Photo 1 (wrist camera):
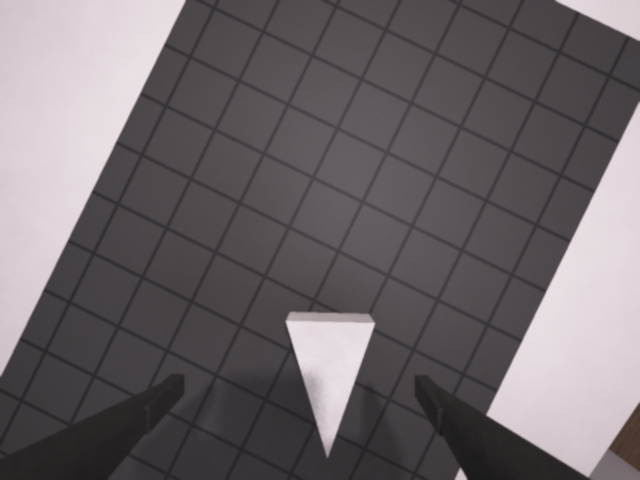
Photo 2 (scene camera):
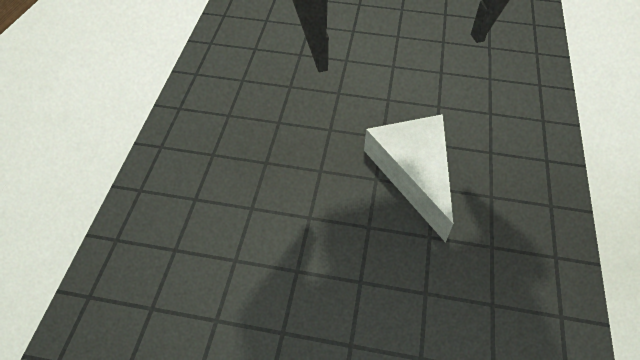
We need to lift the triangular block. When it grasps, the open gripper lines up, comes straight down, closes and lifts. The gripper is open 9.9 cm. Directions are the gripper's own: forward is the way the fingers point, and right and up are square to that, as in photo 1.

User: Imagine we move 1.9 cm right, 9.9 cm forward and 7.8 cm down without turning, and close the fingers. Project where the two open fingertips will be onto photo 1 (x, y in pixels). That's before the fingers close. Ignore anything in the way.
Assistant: (269, 422) and (397, 422)

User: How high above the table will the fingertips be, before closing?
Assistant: 0.2 cm

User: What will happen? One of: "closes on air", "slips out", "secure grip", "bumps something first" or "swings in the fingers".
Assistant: secure grip
